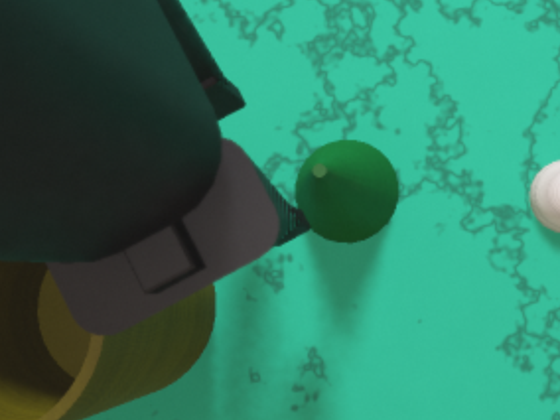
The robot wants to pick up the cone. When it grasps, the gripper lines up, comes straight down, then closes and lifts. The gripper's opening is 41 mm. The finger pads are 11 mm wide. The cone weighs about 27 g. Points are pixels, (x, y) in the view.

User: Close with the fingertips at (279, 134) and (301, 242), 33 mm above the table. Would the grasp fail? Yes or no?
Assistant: Yes
